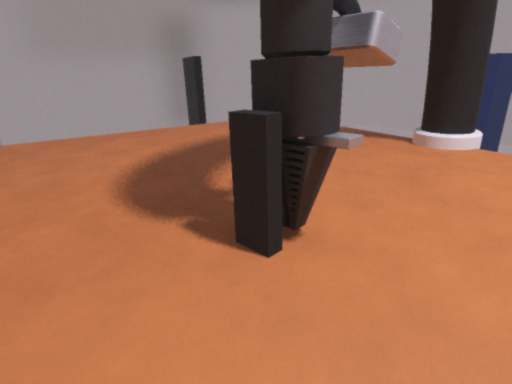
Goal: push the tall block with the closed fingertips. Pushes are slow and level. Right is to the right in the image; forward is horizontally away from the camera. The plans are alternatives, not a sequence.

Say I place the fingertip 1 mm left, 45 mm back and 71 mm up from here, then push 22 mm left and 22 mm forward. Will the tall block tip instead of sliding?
Yes

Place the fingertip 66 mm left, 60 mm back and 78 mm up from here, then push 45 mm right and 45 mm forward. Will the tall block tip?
Yes.

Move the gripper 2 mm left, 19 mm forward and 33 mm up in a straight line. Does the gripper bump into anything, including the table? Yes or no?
No
